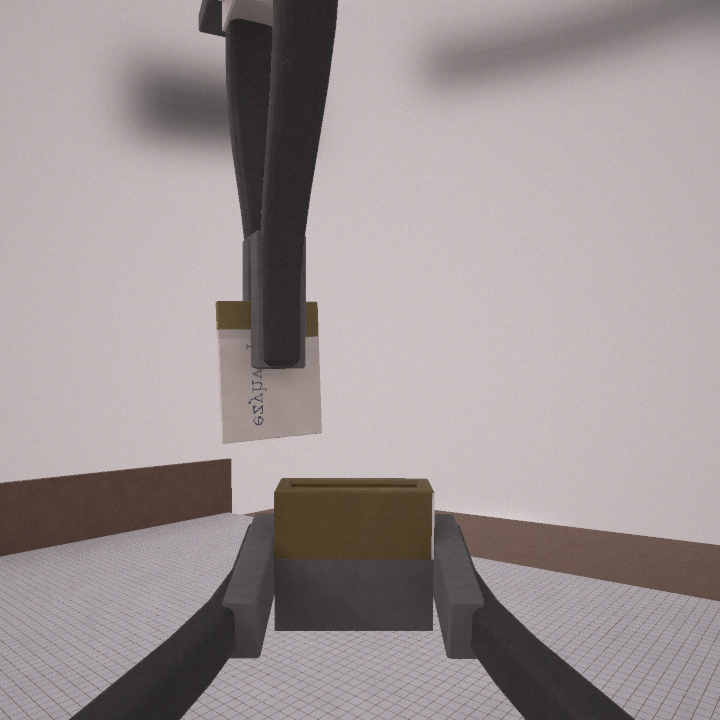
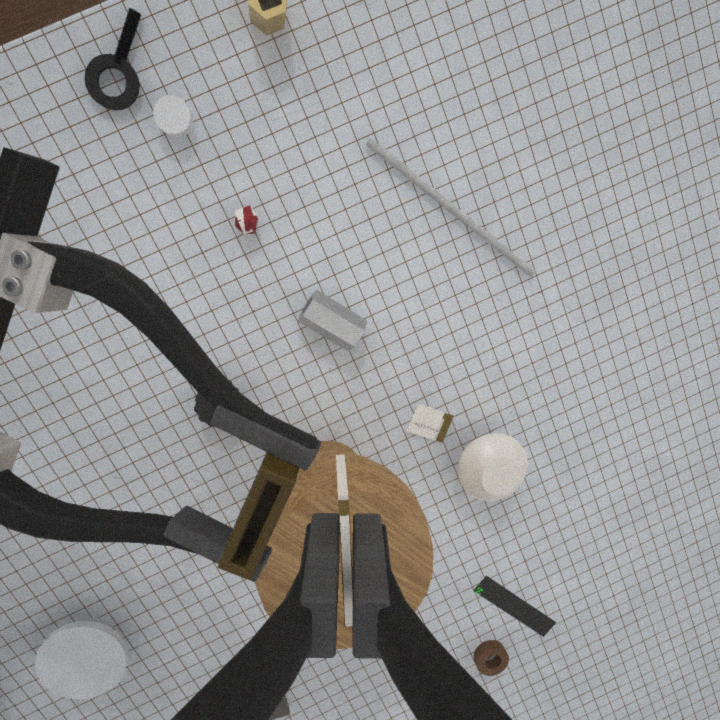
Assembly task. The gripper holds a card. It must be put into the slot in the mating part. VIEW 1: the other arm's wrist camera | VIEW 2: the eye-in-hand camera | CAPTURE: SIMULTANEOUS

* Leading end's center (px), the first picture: (273, 437)
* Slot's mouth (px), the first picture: (354, 483)
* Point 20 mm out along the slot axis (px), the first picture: (355, 387)
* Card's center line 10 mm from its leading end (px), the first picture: (271, 395)
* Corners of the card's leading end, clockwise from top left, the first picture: (221, 442), (318, 432), (322, 433), (223, 444)
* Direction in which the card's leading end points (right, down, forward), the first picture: [0.03, 1.00, 0.02]
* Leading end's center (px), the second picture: (342, 499)
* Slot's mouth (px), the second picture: (255, 526)
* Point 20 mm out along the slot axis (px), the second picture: (240, 570)
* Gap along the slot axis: 6 mm
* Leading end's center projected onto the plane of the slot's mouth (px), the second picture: (342, 488)
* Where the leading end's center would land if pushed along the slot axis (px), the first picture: (273, 463)
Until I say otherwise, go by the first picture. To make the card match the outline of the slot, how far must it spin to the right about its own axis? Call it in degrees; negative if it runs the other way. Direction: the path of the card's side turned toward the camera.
-27
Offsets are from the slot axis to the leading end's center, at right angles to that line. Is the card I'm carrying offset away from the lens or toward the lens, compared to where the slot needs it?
It's offset away from the lens.
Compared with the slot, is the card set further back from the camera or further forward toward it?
Further back
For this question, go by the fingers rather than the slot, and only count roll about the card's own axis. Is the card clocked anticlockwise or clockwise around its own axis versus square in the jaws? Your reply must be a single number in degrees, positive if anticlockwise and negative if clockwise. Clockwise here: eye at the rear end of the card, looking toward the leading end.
3
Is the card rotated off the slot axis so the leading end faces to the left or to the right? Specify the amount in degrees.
2° right
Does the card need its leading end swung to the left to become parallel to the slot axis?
Yes
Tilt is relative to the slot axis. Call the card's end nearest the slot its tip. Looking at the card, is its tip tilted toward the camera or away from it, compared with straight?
toward
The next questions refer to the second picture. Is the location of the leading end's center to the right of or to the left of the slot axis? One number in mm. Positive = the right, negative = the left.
21
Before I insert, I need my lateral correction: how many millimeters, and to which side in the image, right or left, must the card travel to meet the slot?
21 mm, left
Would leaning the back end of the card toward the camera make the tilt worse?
Yes
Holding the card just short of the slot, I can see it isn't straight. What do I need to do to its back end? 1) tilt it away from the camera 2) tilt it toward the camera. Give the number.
1
